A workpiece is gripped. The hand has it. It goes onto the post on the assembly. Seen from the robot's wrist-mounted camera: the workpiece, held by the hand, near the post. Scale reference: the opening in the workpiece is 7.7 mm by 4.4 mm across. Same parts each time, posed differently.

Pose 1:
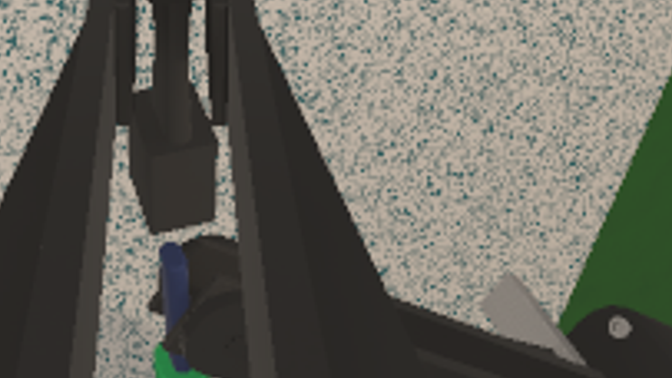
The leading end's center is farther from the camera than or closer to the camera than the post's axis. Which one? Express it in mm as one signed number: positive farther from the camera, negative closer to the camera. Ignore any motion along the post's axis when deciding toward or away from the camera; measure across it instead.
2
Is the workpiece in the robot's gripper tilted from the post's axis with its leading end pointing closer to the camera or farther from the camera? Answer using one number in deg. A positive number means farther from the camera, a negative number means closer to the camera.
8
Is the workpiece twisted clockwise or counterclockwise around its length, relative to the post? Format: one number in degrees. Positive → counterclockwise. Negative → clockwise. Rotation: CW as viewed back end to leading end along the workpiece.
-1

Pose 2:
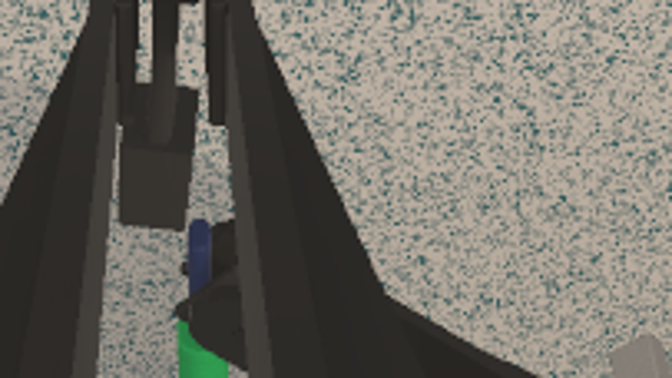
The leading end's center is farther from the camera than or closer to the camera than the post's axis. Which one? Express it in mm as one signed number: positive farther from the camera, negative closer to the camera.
1
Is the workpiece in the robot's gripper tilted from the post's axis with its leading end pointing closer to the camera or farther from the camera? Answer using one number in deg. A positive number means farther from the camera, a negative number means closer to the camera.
1
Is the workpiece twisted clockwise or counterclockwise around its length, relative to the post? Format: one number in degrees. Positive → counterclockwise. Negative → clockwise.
1

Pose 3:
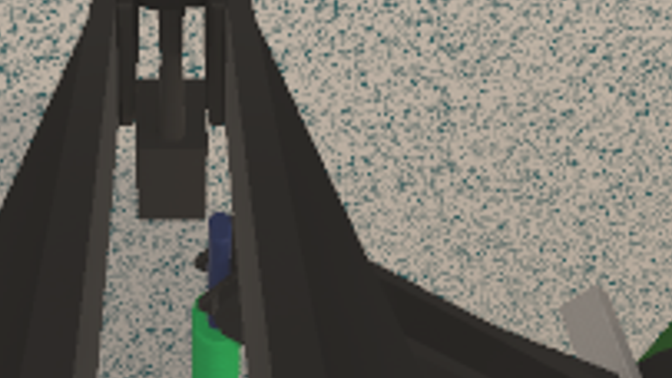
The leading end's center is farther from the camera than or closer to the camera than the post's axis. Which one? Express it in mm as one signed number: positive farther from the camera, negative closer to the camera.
-2
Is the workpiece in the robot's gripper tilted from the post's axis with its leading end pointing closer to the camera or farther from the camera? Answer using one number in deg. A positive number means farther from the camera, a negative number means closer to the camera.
4
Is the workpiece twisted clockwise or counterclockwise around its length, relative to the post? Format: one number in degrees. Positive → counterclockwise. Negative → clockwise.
-2

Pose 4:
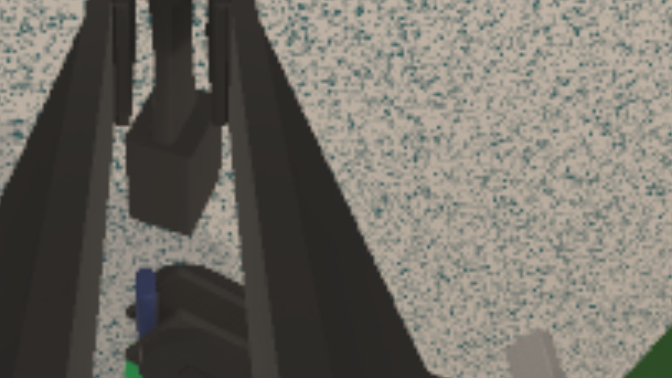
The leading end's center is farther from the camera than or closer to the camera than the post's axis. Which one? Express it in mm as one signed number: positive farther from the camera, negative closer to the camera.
-3
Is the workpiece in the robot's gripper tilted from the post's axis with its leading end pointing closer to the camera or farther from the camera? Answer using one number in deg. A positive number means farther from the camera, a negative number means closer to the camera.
0
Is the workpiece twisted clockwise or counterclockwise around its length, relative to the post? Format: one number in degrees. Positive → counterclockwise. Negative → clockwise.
-22

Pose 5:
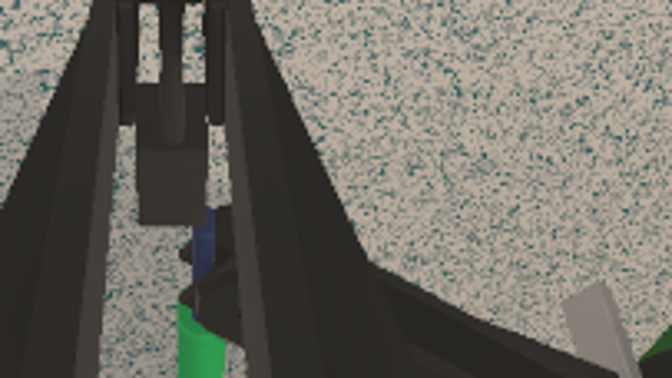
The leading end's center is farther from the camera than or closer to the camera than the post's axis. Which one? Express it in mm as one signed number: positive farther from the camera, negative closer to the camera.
0
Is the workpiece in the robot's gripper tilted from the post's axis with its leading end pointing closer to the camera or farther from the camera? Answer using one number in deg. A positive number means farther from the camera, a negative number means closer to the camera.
0
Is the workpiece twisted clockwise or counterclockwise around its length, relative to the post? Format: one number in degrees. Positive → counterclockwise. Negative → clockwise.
0
